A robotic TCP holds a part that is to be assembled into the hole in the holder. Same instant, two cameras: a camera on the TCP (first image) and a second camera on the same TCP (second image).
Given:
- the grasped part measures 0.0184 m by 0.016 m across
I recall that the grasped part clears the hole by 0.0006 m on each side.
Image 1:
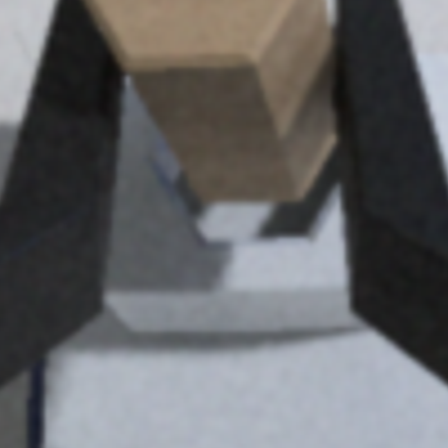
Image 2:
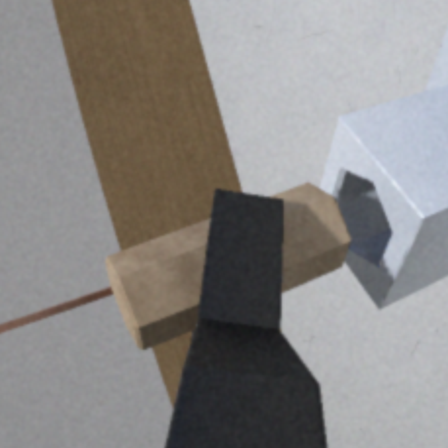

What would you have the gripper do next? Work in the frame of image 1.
Tilt the part's rear end 3.6° right, pivoting on its tip. Move the part 1.3 mm down in the image. Then guide it straight in.
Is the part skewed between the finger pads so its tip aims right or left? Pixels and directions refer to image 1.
Right
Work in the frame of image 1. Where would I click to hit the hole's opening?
[255, 157]
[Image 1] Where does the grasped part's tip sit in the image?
[252, 128]
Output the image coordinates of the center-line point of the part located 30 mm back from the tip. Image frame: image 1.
[214, 27]
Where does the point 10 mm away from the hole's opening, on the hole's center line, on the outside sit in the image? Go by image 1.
[251, 132]
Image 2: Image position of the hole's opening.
[359, 217]
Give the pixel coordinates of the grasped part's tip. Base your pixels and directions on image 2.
[328, 223]
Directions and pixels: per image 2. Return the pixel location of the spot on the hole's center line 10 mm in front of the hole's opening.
[319, 232]
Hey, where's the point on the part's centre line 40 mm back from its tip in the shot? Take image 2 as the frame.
[142, 296]
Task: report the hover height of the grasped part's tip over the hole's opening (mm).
7.0 mm
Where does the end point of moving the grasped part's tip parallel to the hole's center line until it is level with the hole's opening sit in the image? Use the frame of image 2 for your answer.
[356, 212]
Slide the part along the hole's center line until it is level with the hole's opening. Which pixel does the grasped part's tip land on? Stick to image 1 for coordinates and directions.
[255, 145]
